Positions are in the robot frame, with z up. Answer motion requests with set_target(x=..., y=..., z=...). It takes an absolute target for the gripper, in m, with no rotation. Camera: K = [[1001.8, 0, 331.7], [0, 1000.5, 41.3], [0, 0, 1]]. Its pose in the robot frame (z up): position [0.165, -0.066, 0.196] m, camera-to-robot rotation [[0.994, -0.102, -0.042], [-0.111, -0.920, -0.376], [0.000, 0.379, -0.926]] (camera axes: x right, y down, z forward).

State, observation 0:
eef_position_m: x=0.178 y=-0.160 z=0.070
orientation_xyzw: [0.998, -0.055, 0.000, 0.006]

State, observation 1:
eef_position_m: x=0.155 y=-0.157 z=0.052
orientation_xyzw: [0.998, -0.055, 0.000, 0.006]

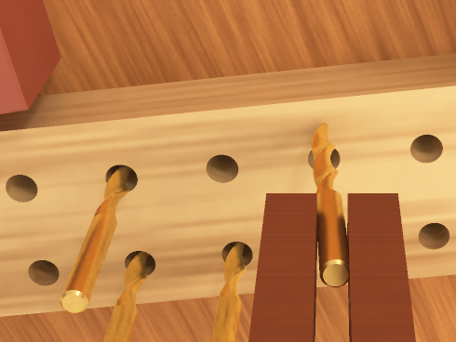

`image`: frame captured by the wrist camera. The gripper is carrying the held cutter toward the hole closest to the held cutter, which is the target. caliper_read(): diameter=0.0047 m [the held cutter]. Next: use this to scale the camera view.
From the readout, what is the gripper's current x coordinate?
0.155
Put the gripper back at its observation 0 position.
set_target(x=0.178, y=-0.160, z=0.070)
